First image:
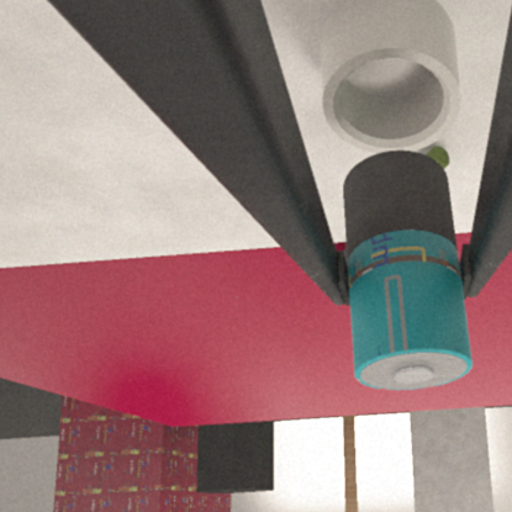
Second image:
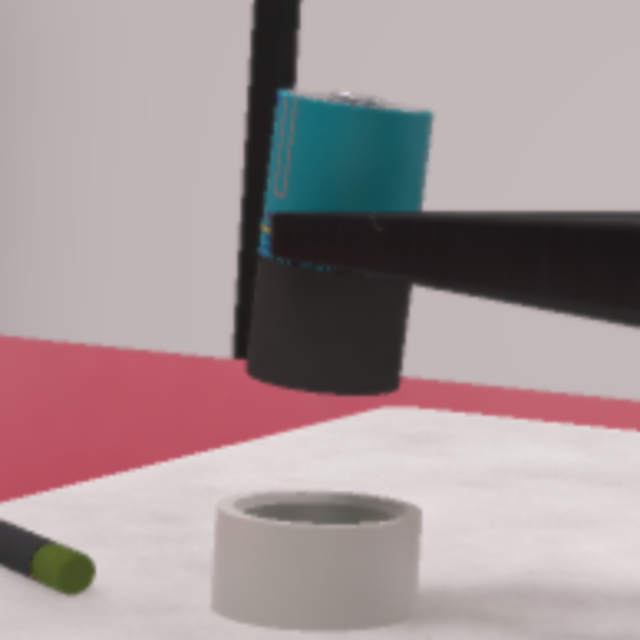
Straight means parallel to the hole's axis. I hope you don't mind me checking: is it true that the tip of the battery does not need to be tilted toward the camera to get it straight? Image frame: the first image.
No

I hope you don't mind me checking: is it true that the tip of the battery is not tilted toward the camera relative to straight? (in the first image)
Yes

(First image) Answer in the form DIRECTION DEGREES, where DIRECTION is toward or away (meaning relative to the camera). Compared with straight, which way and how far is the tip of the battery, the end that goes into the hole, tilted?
away 5

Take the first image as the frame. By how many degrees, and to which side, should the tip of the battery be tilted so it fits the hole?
2° to the right

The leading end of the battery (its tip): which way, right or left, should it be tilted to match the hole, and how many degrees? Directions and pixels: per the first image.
Right, 2°

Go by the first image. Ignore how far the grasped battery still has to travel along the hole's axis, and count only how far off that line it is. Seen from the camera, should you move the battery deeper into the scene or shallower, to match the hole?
Shallower

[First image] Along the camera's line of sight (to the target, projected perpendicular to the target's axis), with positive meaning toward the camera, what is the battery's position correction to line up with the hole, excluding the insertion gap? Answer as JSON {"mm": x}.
{"mm": 1}
